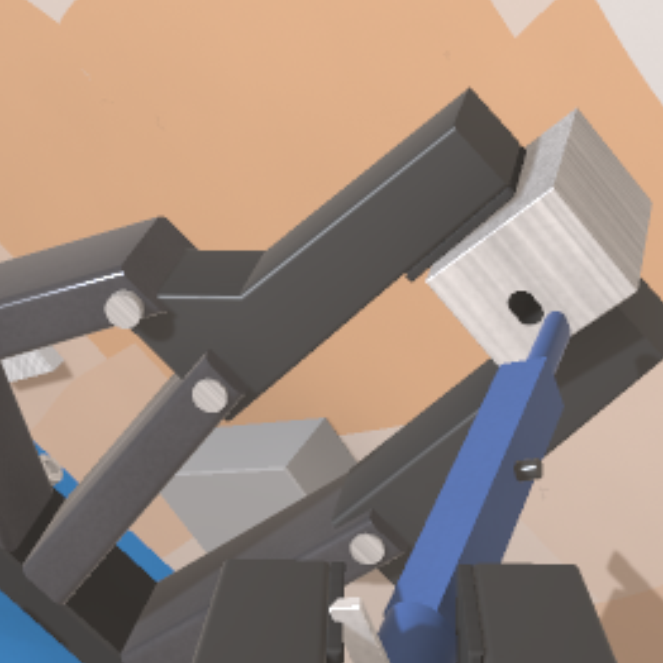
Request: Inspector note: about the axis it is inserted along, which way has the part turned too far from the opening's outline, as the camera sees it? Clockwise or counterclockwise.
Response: clockwise

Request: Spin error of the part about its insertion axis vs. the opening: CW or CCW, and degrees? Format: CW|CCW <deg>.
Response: CW 22

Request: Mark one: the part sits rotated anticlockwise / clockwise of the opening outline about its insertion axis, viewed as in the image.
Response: clockwise

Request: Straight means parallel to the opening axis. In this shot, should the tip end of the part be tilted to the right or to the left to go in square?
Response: It should be tilted to the left.

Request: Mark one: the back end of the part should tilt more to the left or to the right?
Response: right

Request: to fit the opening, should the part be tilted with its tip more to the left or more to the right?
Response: left

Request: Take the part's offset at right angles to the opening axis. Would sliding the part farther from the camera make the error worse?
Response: No

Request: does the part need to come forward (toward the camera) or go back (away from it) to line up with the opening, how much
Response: back, 1.4 mm

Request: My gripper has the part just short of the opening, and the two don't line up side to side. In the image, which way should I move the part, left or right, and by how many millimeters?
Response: Left, 4.1 mm

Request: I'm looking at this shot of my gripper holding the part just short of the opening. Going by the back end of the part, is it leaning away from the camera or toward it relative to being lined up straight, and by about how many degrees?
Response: Away from the camera, 6°

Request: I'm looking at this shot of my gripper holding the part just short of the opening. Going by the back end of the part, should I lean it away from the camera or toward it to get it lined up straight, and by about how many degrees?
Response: Toward the camera, 6°
